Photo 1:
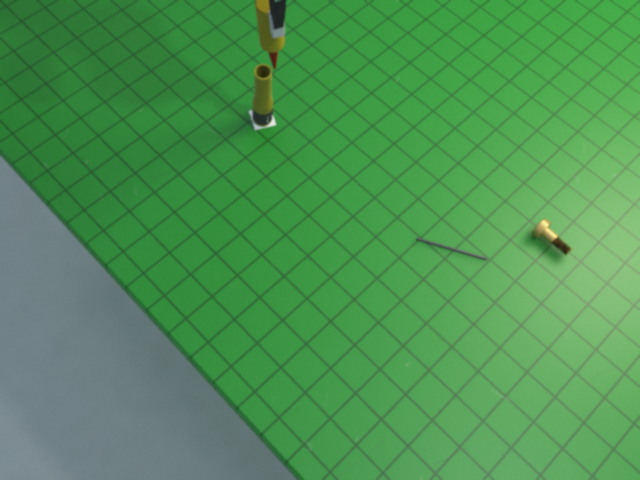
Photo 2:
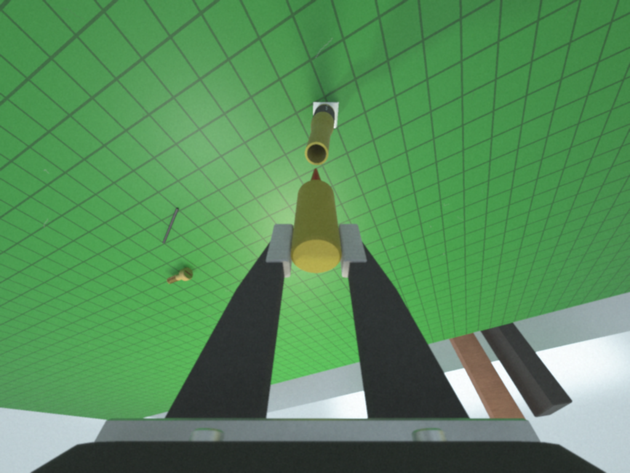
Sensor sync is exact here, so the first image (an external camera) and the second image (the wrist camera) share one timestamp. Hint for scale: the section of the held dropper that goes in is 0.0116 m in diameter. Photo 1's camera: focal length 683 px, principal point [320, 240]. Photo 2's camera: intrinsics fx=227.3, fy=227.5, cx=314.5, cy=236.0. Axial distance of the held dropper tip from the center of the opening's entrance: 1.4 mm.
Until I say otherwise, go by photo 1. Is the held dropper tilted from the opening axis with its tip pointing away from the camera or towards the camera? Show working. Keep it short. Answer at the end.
If it were straight, the held dropper would be seen about 31° from end-on
It's seen about 35° from end-on
Its rear end leans 35 - 31 = 4° away from the camera, so its tip points towards the camera
Answer: Towards
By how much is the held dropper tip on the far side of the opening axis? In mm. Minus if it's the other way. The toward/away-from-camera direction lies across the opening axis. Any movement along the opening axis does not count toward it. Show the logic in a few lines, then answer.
Photo 1: tip at [274, 68], opening at [263, 71]
Photo 2: tip at [315, 169], opening at [316, 154]
Let g be the gap along the axis, d the offset away from photo 1's camera, and s the offset to the right in photo 1
s ≈ 10.0 mm
In photo 1 it looks 3.1 mm out along the axis: 0.51 g + 0.86 d - 0.01 s = 3.1
In photo 2 it looks 1.6 mm across the axis (right is positive): 0.99 d - 0.12 s = 1.6
Solving: g = 1.5 mm, d = 2.8 mm
Answer: 2.8
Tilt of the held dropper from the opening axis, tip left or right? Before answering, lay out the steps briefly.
Tip at [274, 68]
50 mm back along its center line: [271, 32]
If it were straight, that would be at [276, 36]
The difference has a component of 5.0 px left
At about 1.24 px/mm, that's 5.0 / 1.24 = 4.0 mm
Its rear end leans asin(4.0 / 50) = 5° that way, so its tip points right
Answer: Right
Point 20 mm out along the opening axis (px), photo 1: [263, 59]
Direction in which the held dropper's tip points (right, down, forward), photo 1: [-0.01, 0.35, 0.94]
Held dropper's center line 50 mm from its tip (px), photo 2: [315, 209]
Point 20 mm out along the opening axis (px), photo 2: [313, 167]
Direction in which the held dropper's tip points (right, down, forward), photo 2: [0.00, -0.64, 0.77]
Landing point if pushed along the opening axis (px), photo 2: [315, 168]
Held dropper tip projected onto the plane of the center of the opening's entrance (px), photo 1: [274, 69]
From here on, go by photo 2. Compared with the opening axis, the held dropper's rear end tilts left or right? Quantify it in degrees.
Right, 5 deg
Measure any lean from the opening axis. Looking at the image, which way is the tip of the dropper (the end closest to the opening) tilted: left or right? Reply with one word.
left
